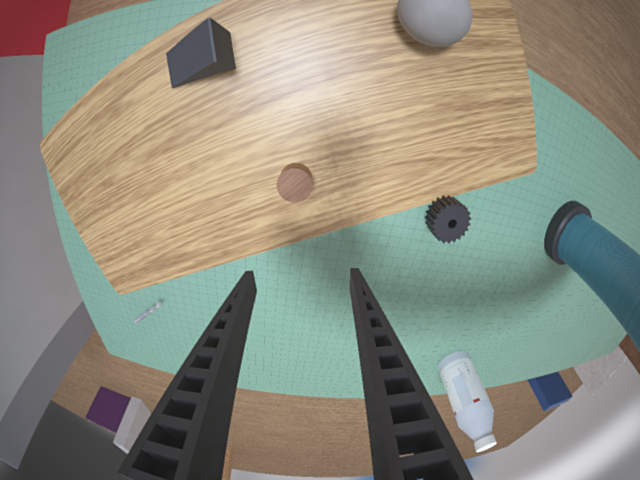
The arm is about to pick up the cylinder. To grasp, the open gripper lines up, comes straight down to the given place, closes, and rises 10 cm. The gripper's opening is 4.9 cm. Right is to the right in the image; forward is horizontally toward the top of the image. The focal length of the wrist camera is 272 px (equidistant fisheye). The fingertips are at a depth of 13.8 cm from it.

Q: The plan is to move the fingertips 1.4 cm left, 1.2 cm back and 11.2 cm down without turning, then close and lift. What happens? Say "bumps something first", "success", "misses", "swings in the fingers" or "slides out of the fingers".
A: misses

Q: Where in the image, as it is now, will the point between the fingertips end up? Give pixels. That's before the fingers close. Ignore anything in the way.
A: (292, 215)

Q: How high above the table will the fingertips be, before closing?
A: 1.3 cm

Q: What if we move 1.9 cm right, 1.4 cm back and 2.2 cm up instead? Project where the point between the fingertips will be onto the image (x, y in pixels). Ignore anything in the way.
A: (341, 329)

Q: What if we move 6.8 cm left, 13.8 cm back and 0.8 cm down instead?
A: (234, 393)

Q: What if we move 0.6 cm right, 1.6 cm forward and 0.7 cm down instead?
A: (312, 245)

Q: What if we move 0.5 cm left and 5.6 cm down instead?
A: (298, 230)
